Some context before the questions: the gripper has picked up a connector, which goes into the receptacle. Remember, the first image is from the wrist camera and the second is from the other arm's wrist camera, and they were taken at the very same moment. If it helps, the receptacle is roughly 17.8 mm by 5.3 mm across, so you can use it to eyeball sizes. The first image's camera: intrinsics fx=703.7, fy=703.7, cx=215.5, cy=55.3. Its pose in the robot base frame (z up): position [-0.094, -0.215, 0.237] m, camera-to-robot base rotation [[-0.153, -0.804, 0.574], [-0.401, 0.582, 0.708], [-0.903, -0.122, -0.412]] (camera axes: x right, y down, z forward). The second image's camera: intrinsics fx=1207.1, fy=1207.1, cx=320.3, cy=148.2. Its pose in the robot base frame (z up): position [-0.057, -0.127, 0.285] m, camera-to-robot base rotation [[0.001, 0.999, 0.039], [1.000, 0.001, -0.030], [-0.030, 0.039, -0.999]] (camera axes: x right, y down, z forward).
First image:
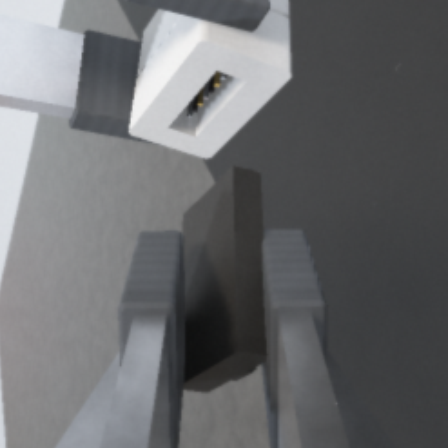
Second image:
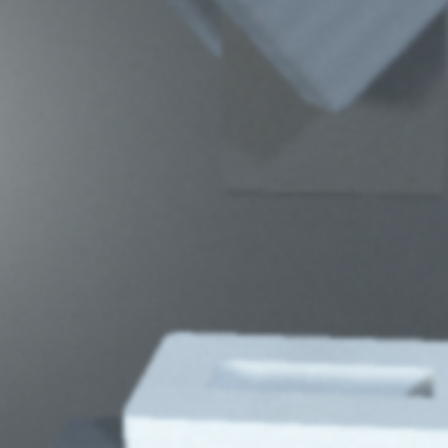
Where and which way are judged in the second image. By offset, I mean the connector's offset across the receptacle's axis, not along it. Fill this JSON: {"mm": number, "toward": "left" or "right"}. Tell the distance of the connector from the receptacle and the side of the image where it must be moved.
{"mm": 1, "toward": "left"}
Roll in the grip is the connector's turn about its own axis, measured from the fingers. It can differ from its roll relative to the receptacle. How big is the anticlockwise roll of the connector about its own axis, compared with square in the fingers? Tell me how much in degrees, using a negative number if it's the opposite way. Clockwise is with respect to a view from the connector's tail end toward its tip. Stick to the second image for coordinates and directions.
-27
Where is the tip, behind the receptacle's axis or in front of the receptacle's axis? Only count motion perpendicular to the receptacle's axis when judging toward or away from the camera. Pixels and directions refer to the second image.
Behind
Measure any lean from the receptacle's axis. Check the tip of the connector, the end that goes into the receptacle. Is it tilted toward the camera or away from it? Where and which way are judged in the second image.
Toward the camera
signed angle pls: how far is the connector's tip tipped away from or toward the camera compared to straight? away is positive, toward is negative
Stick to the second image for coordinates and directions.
-3°
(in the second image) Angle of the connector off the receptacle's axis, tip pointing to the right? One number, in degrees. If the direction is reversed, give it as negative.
0
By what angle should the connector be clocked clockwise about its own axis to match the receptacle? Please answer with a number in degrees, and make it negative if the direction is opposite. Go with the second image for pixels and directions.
1
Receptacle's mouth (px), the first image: (205, 105)
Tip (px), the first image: (219, 193)
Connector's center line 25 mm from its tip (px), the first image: (221, 368)
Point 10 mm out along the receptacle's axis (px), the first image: (202, 158)
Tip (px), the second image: (334, 190)
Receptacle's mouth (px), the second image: (321, 378)
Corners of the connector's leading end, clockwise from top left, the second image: (232, 182), (442, 185), (443, 198), (223, 195)
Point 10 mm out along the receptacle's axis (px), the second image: (320, 259)
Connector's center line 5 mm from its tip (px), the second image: (334, 127)
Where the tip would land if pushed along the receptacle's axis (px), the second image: (335, 359)
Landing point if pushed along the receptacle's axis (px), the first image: (223, 114)
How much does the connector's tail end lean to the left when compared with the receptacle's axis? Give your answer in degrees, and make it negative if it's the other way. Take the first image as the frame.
-3
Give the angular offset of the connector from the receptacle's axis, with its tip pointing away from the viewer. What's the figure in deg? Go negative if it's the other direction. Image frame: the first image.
-1
